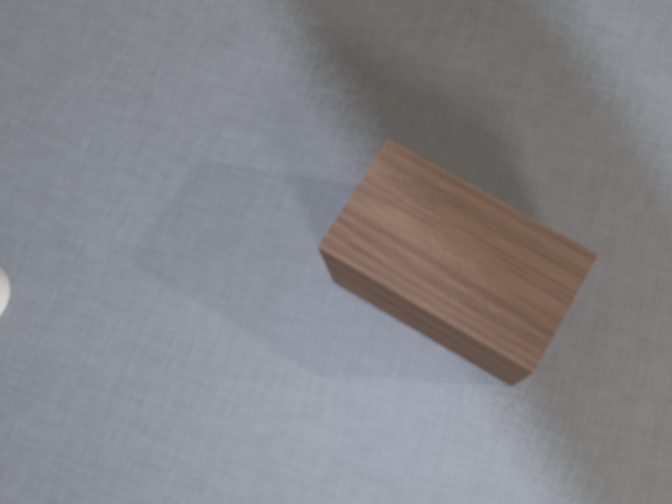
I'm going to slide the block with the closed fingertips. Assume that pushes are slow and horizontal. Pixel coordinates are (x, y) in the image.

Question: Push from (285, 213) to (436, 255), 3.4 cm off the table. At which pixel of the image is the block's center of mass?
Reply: (453, 269)

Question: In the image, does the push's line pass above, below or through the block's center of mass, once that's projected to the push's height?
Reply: Through it

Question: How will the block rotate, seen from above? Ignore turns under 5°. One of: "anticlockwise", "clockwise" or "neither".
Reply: neither
